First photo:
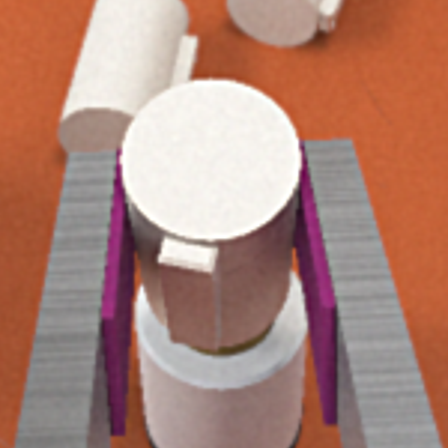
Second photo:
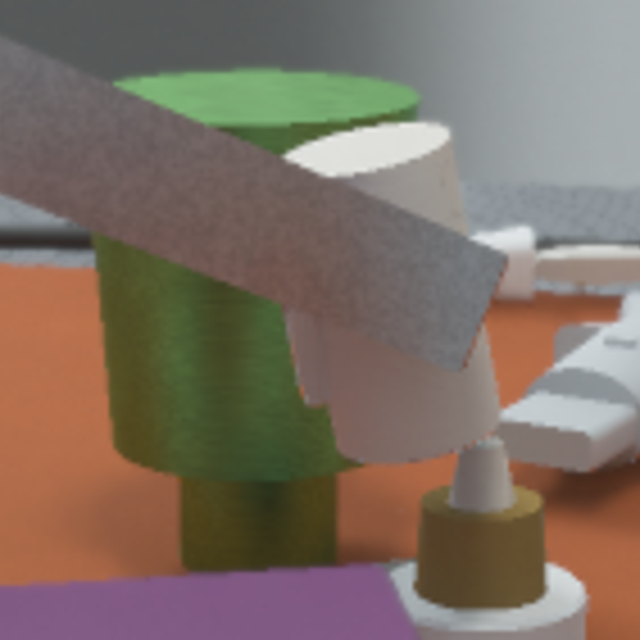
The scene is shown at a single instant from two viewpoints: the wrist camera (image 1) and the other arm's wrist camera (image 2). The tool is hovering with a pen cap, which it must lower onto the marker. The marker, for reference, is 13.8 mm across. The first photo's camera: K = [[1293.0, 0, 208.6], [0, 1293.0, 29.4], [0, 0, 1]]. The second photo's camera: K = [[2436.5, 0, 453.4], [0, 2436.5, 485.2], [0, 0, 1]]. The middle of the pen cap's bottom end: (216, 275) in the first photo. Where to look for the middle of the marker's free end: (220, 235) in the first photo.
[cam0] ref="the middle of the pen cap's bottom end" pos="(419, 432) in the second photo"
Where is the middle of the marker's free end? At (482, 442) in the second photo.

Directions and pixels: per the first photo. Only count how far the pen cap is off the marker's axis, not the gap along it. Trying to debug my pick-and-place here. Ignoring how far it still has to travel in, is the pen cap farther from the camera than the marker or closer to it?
Closer

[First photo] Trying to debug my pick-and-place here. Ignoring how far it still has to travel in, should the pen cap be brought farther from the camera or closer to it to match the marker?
Farther

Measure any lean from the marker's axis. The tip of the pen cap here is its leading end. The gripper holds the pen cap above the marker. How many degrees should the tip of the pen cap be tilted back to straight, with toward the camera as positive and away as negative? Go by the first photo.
+12°
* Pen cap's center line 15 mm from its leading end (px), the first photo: (213, 220)
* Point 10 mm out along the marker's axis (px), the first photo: (219, 183)
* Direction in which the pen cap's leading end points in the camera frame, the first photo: [0.02, 0.54, 0.84]
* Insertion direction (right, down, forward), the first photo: [0.02, 0.70, 0.72]
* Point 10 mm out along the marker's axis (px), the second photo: (483, 345)
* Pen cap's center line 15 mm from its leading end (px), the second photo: (391, 290)
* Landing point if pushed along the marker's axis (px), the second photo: (419, 448)
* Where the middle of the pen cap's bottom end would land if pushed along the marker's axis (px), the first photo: (216, 284)
